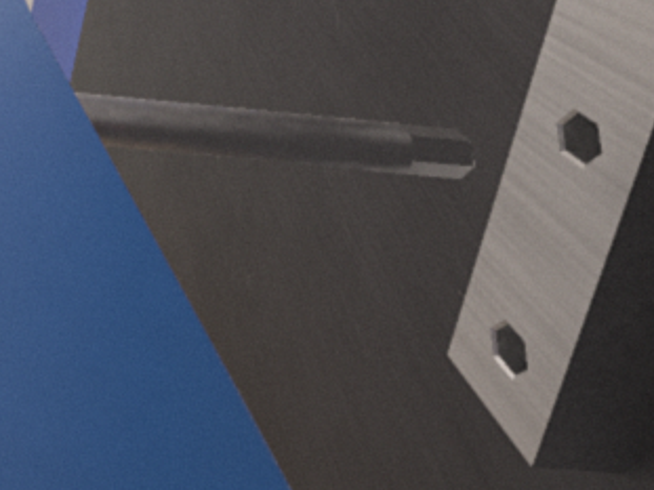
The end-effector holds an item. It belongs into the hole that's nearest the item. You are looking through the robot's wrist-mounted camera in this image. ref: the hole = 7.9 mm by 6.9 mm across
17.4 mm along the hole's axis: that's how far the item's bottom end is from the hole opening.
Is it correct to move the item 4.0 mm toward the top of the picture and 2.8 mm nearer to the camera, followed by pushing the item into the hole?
Not yet. Twist the item 3 degrees clockwise, as seen from its rear end. Then make that move, and slide it straight in.
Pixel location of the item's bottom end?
(460, 153)
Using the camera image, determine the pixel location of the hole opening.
(578, 138)
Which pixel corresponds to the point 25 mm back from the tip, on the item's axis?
(305, 139)
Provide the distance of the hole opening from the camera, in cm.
15.8 cm
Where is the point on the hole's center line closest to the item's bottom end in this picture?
(470, 128)
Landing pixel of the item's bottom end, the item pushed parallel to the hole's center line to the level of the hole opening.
(567, 163)
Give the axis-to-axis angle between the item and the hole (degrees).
0
